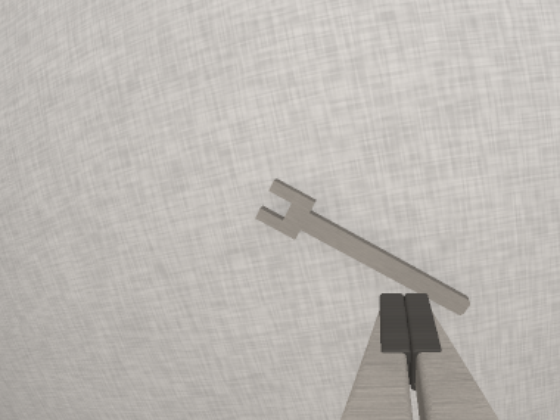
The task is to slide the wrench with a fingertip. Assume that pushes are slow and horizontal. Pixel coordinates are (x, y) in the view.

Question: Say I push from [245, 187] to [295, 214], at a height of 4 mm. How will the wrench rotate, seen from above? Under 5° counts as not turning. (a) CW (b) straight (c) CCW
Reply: b
